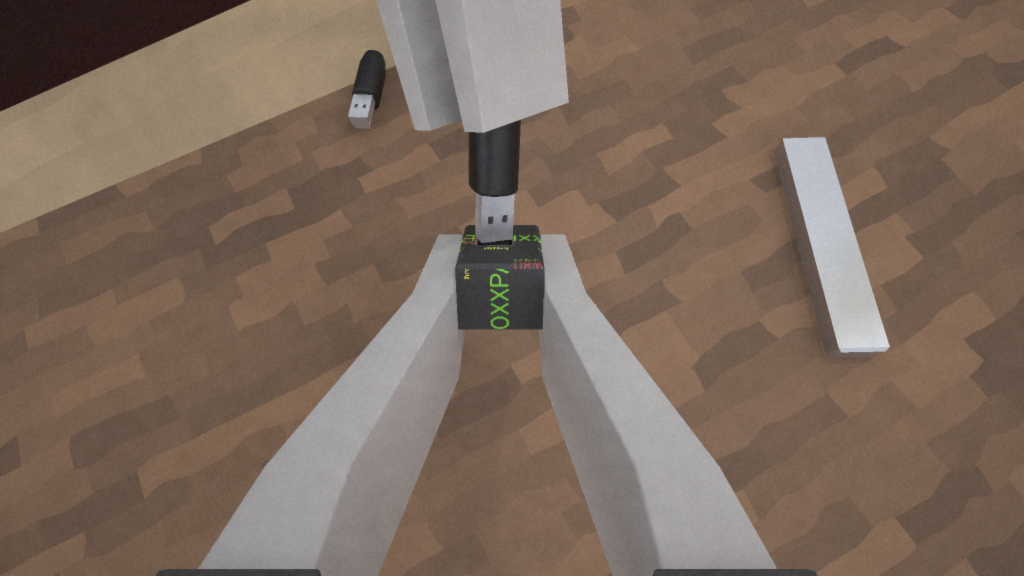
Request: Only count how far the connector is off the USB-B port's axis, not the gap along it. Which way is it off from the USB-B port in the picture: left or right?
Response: Left
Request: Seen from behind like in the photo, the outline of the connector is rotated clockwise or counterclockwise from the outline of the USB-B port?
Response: counterclockwise
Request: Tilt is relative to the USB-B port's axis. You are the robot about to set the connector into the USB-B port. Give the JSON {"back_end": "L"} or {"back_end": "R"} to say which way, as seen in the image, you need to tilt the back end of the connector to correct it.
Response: {"back_end": "L"}
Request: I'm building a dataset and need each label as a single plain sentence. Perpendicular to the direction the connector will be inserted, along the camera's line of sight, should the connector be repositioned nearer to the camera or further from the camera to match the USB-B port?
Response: It should be repositioned nearer to the camera.
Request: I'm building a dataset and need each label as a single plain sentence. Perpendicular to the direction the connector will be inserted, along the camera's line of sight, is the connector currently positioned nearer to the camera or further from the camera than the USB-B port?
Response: It is positioned further from the camera.
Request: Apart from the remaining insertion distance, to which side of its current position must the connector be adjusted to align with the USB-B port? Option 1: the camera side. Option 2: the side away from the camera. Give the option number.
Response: 1
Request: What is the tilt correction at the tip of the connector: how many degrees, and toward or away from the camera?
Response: 2° toward the camera
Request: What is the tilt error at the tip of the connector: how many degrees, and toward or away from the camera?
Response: 2° away from the camera
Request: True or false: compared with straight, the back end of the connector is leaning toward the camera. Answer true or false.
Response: true
